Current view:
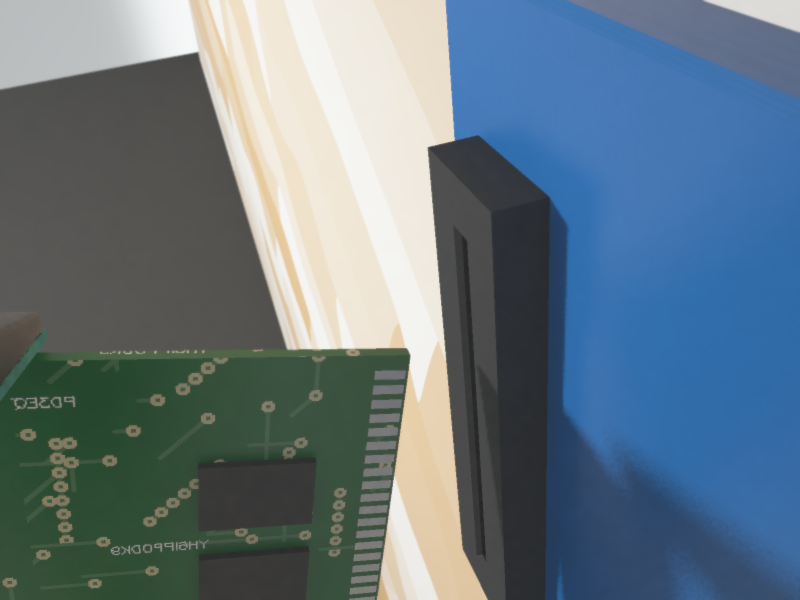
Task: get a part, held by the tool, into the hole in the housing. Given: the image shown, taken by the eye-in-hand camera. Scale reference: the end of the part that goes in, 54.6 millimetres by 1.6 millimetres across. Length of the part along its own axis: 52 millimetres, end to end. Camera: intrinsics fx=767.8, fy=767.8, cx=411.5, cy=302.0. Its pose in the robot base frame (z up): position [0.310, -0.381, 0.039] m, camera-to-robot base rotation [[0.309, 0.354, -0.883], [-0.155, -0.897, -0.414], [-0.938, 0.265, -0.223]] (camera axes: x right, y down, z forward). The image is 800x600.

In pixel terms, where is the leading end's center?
[385, 531]
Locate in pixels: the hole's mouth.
[472, 427]
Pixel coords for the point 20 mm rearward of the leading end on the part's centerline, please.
[227, 543]
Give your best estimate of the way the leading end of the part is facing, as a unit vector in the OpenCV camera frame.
[0.97, 0.00, 0.25]
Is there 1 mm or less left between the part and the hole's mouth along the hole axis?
No
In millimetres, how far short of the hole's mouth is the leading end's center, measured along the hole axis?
13.6 mm
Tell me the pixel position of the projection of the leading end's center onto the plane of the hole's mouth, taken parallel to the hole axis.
[481, 498]
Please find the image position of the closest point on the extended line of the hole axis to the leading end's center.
[370, 460]
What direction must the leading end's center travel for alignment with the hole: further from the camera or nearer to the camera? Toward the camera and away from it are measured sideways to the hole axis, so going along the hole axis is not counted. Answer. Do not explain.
Nearer
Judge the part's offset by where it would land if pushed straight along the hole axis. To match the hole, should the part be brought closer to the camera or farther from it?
Closer
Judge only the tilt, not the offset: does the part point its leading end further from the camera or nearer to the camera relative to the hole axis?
Further
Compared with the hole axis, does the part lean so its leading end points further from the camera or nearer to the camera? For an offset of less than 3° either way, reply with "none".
Further
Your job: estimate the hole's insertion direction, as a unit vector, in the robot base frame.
[0.00, 0.00, -1.00]
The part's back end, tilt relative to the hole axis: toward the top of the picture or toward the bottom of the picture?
Up
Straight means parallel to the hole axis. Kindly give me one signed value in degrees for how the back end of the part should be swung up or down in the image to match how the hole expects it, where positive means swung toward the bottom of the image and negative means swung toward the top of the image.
+14°
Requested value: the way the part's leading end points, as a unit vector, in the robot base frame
[0.08, -0.26, -0.96]
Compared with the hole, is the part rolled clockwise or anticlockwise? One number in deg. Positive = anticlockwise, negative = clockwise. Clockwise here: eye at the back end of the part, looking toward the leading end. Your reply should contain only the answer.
5
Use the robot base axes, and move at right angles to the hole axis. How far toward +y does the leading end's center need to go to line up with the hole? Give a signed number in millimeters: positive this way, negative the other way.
12.1
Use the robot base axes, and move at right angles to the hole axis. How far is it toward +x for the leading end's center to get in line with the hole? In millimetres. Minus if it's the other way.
1.0
